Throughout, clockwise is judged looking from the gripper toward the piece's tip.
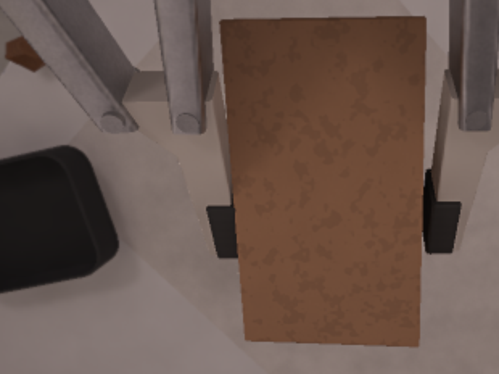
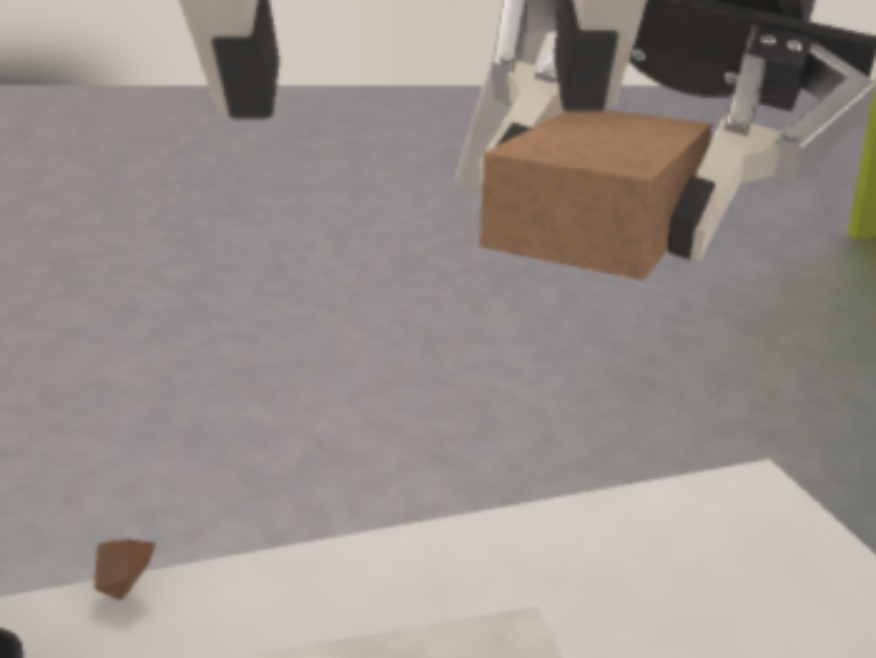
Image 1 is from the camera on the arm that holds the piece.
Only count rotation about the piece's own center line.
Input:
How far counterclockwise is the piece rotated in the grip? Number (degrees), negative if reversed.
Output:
-8
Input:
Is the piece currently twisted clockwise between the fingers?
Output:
yes
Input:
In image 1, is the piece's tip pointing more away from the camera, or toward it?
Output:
away
